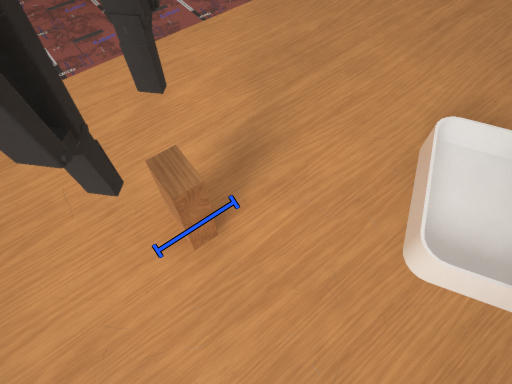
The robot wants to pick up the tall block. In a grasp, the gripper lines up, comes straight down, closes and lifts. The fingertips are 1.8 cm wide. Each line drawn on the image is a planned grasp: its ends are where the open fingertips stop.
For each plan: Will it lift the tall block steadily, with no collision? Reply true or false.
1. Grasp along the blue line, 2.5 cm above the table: true
